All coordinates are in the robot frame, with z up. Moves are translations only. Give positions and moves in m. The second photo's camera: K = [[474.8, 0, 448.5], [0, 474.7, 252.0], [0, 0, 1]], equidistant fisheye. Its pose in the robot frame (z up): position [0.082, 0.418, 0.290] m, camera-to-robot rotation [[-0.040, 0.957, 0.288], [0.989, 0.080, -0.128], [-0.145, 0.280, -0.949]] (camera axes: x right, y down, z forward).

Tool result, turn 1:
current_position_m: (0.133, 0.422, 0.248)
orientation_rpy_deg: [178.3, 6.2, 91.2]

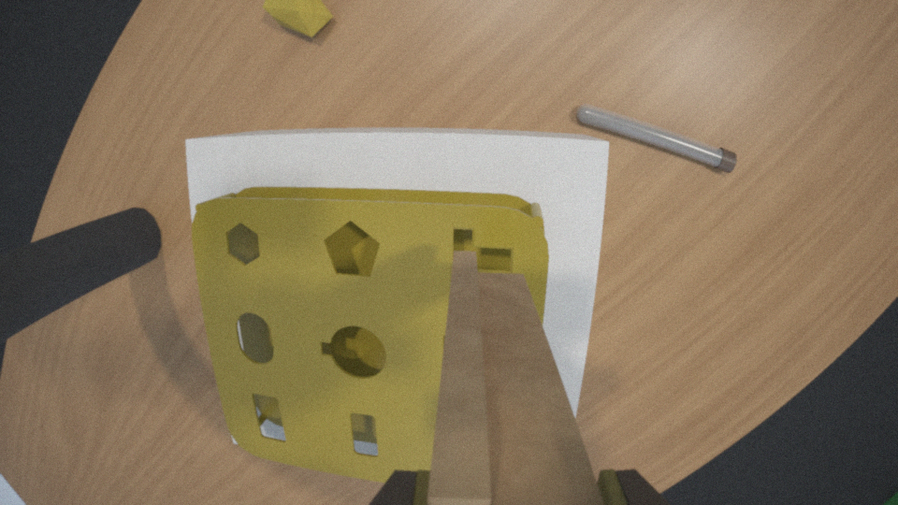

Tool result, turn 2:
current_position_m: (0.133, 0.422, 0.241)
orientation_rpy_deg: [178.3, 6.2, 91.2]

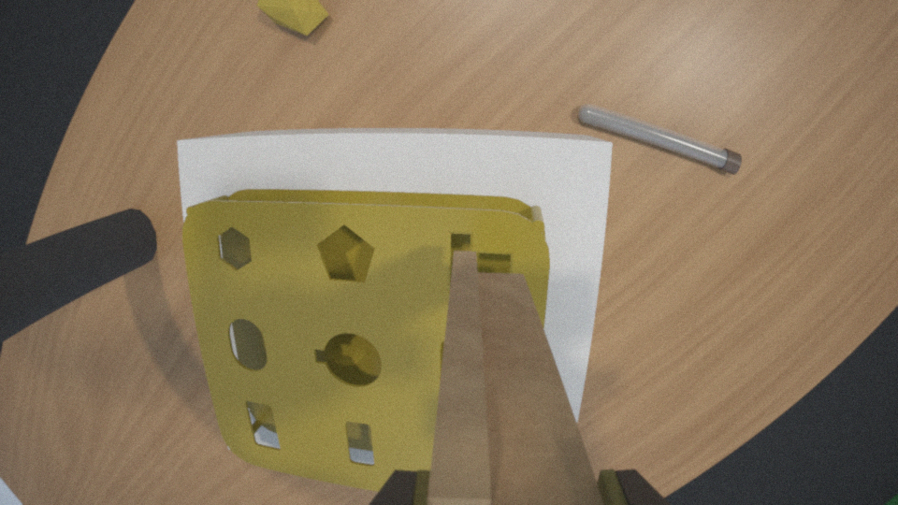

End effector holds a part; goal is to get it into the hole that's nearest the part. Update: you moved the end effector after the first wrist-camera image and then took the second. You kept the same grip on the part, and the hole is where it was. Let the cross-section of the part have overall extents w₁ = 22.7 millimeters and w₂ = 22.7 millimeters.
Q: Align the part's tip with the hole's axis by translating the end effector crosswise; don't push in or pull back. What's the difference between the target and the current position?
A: (0.002, -0.005, 0.000)

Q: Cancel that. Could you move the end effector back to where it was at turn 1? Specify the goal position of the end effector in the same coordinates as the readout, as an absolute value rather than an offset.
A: (0.133, 0.422, 0.248)
